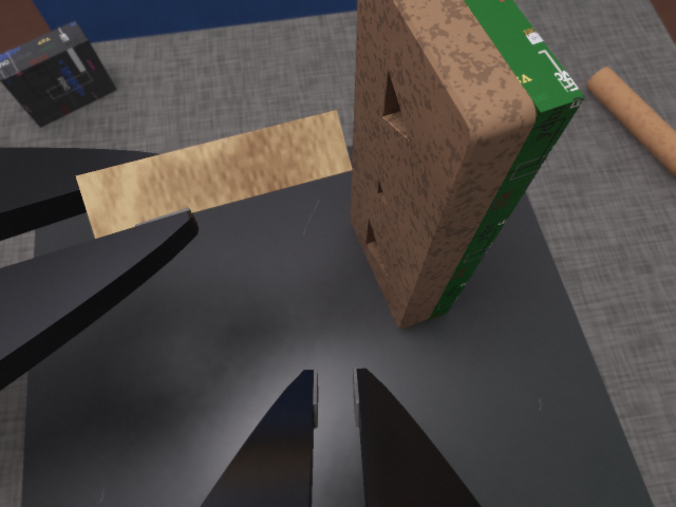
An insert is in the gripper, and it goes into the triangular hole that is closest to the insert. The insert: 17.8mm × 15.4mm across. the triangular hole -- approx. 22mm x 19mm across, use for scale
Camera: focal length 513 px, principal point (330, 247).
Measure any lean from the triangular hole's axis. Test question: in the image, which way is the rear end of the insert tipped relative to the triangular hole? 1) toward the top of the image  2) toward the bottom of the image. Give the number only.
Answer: 1

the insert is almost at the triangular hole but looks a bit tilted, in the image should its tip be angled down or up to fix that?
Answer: its tip should be angled up.

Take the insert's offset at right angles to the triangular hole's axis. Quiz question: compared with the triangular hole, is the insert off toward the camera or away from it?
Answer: Toward it

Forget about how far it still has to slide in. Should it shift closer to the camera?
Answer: No

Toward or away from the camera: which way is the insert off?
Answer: Toward the camera

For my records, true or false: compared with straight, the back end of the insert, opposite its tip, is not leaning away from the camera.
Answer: False

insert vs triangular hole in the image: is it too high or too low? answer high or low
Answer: low

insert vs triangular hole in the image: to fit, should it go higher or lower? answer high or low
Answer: high

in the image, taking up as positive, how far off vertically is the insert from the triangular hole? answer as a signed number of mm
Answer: -4.8 mm
